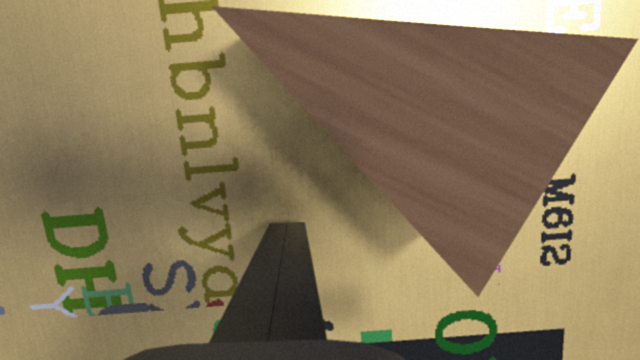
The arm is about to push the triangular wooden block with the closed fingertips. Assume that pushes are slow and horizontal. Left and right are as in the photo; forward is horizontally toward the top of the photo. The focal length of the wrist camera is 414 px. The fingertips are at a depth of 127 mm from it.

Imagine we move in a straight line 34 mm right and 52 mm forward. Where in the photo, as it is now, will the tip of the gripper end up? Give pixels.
(407, 51)

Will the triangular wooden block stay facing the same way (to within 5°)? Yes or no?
No

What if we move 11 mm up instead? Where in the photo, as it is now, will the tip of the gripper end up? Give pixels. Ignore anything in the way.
(285, 240)
